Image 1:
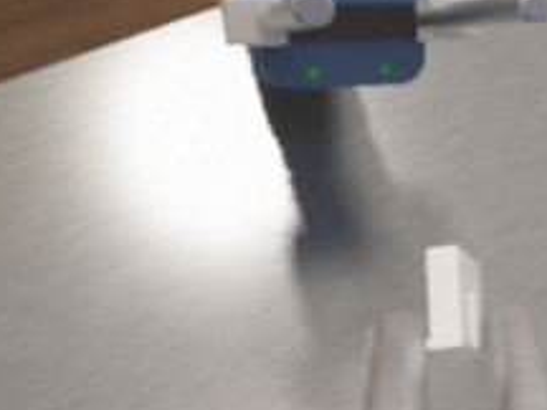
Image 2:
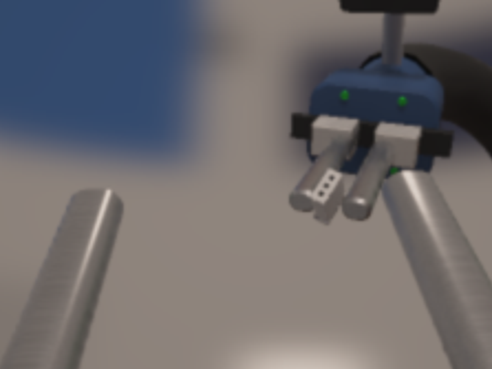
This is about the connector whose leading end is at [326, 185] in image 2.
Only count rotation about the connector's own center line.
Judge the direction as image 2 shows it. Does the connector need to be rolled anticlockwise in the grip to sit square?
yes
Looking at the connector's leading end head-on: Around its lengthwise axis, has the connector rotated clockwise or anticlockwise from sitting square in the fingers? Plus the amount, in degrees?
19° clockwise
